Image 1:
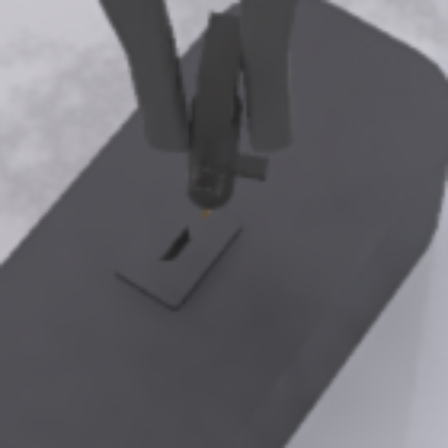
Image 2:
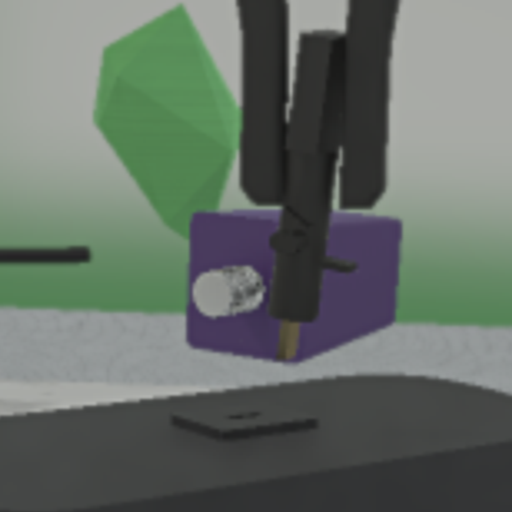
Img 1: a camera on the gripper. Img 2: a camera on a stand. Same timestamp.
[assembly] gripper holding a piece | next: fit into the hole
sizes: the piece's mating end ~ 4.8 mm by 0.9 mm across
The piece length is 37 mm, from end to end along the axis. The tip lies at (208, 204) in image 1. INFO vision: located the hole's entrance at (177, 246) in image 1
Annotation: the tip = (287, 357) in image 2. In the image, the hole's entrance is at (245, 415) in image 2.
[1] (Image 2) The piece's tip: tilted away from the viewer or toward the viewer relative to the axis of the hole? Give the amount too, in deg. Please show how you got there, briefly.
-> If it were straight, the piece would be seen about 80° from end-on
It's seen about 75° from end-on
Its rear end leans 80 - 75 = 5° toward the viewer, so its tip points away from the viewer
Final answer: away, 5°
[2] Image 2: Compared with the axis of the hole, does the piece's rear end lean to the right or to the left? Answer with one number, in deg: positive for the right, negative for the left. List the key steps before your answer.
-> Tip at (287, 357)
30 mm back along its center line: (320, 101)
If it were straight, that would be at (302, 97)
The difference has a component of 18.1 px to the right
At about 8.77 px/mm, that's 18.1 / 8.77 = 2.1 mm
Its rear end leans asin(2.1 / 30) = 4° that way, so its tip points to the left
Final answer: +4
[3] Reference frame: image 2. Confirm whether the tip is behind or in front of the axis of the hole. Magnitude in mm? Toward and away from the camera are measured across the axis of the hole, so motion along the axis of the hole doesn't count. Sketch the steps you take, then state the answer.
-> Image 2: tip at (287, 357), hole at (245, 415)
Image 1: tip at (208, 204), hole at (177, 246)
Let g be the gap along the axis, d the offset away from image 2's camera, and s the offset to the right in image 2
s ≈ 4.7 mm
In image 2 it looks 7.2 mm out along the axis: 0.98 g + 0.21 d = 7.2
In image 1 it looks 4.8 mm out along the axis: 0.48 g + 0.88 d + 0.09 s = 4.8
Solving: g = 7.1 mm, d = 1.1 mm
Final answer: behind, 1.1 mm
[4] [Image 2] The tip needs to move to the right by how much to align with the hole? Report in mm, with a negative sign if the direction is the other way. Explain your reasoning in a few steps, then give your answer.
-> Tip at (287, 357), hole at (245, 415)
Gap along the axis ≈ 7.1 mm
Pushed straight in, it lands at (284, 415)
Its miss has a component of 38.9 px to the right
Scale that way ≈ 8.3 px/mm
Offset = 38.9 / 8.3 = 4.7 mm
Final answer: -4.7
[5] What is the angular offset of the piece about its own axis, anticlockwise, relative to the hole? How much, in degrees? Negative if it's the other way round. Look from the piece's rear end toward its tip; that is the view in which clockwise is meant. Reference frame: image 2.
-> +26
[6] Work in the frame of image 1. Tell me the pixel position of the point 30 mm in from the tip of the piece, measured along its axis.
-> (218, 83)
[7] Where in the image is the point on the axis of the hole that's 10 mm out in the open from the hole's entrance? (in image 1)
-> (172, 208)
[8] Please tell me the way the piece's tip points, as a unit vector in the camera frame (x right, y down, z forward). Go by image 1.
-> [-0.13, 0.37, 0.92]
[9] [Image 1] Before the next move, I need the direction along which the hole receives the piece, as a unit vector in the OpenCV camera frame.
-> [-0.04, 0.43, 0.90]
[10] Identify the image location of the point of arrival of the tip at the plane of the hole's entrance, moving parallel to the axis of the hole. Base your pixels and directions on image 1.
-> (210, 231)
